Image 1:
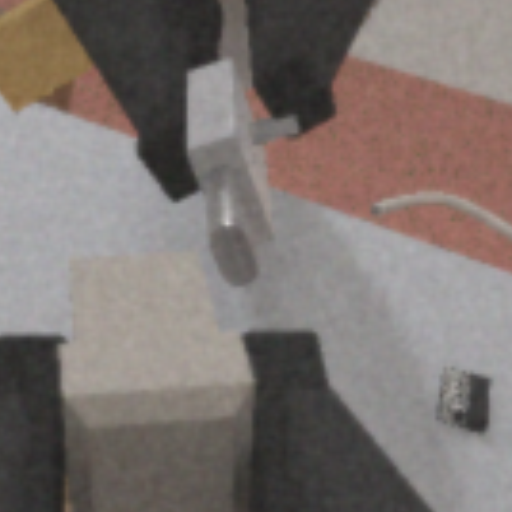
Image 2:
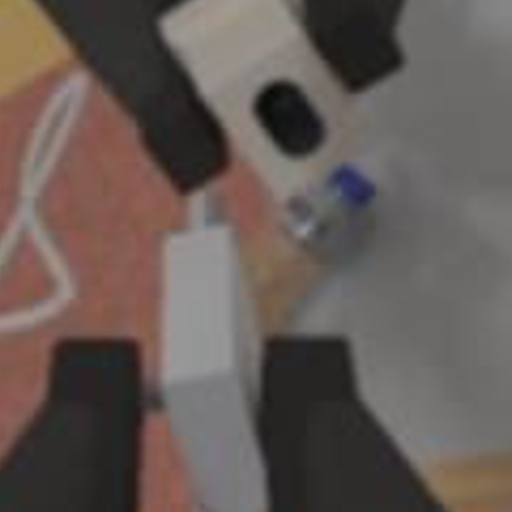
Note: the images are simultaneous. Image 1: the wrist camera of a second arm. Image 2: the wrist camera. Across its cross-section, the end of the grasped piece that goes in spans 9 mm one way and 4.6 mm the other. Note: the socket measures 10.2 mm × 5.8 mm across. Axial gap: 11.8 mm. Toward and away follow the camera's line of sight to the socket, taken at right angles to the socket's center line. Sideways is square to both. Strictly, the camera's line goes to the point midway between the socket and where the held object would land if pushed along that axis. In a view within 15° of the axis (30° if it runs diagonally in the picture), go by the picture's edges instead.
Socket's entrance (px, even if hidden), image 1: (135, 323)
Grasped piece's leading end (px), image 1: (233, 256)
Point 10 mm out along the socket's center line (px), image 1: (127, 272)
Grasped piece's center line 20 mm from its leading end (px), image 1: (229, 172)
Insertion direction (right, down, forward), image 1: [0.10, 0.51, -0.85]
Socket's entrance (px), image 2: (289, 119)
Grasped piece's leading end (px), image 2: (213, 224)
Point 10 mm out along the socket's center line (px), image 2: (306, 155)
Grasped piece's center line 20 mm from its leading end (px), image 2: (216, 332)
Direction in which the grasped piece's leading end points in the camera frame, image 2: [0.00, -0.51, 0.86]
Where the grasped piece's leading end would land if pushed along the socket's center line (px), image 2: (199, 178)
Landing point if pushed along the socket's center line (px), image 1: (251, 314)

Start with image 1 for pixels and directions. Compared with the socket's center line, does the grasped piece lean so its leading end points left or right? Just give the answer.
Left

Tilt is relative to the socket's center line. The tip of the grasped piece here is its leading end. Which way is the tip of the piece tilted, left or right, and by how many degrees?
Left, 8 degrees

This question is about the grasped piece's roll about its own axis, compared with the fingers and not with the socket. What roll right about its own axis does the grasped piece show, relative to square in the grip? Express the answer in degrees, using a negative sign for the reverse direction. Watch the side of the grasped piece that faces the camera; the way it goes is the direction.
+13

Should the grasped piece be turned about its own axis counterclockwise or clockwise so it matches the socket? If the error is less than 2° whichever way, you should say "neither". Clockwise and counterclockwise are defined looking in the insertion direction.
Counterclockwise
